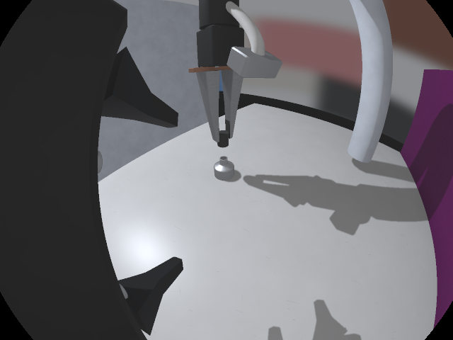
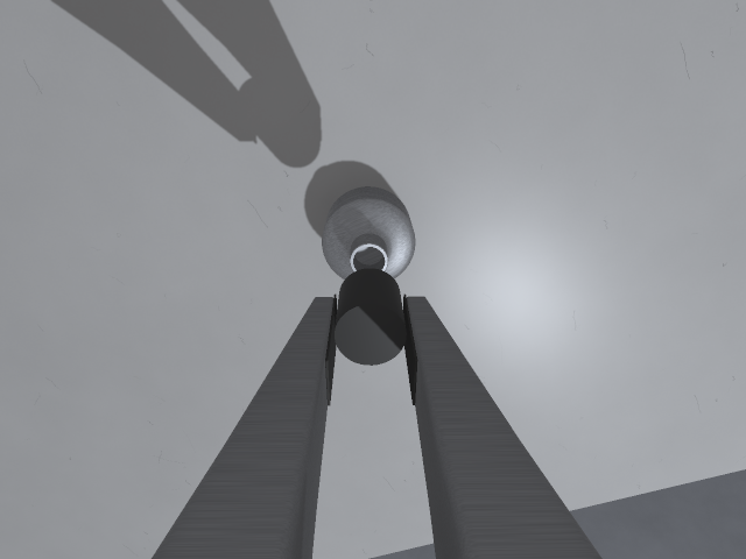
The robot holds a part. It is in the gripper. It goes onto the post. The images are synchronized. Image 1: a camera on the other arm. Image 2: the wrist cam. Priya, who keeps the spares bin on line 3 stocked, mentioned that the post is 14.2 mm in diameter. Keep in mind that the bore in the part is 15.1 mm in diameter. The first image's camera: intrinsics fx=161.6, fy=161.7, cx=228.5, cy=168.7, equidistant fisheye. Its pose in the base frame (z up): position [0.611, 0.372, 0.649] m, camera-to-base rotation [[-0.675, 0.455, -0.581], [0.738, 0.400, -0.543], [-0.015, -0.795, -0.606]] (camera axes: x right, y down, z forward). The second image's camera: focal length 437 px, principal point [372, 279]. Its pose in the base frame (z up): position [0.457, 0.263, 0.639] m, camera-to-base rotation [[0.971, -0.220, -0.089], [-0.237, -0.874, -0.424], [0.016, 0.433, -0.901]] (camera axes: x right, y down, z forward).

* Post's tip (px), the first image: [223, 158]
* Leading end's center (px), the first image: [223, 144]
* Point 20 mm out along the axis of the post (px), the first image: [223, 148]
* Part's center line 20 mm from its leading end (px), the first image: [222, 134]
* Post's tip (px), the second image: [369, 261]
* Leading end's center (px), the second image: [369, 295]
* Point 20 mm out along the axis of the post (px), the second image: [369, 286]
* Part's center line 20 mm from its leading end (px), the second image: [370, 330]
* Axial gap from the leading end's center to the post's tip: 26.7 mm
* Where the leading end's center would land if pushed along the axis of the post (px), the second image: [369, 261]
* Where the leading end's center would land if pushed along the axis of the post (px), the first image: [223, 158]
